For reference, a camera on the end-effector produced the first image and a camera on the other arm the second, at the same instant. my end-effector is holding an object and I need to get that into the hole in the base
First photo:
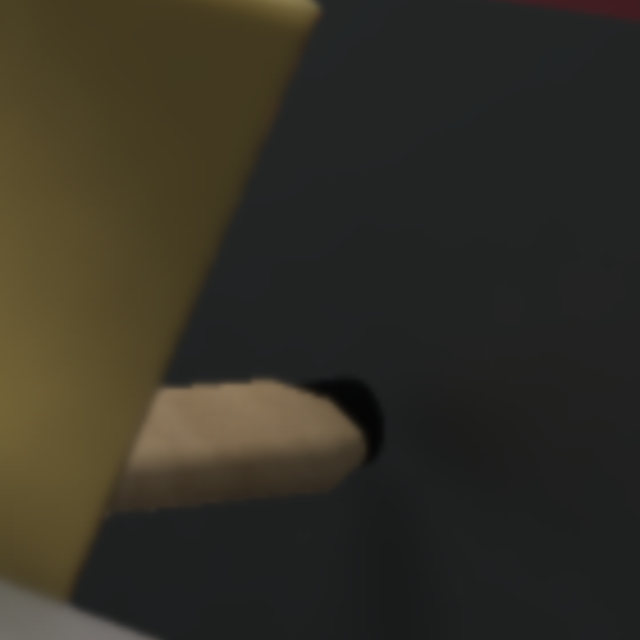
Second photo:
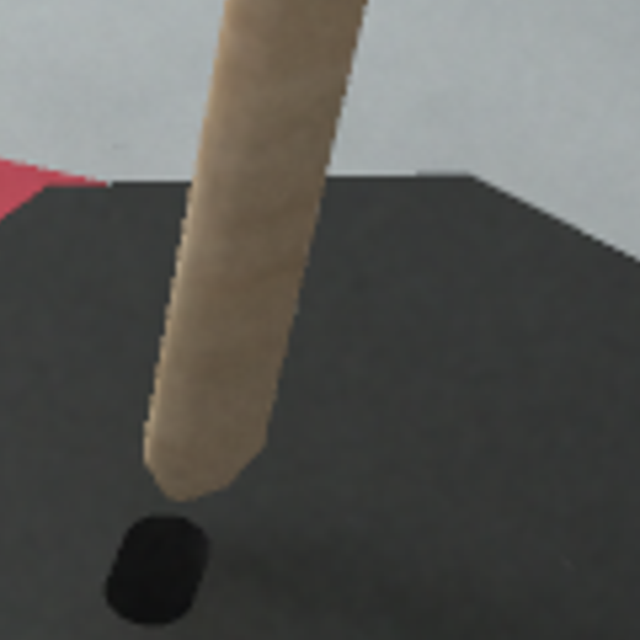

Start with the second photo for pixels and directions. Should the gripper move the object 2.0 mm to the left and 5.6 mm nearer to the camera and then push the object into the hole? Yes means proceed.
No. Swing the object's rear end 3 degrees to the left, pivoting on its leading end. Twist it 43 degrees anticlockwise, as seen from its rear end. Then make that move, and push it straight in.
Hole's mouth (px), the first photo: (333, 423)
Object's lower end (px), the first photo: (338, 431)
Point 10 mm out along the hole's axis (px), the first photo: (229, 425)
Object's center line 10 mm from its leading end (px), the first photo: (231, 441)
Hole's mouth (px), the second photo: (158, 569)
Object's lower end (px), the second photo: (196, 480)
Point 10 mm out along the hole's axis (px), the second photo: (169, 479)
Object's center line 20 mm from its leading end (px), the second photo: (236, 290)
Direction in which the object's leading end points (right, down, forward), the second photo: [-0.02, 0.69, 0.73]
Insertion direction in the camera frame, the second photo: [0.03, 0.70, 0.71]
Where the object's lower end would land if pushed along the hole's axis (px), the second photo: (190, 519)
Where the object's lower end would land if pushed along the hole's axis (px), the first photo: (385, 430)
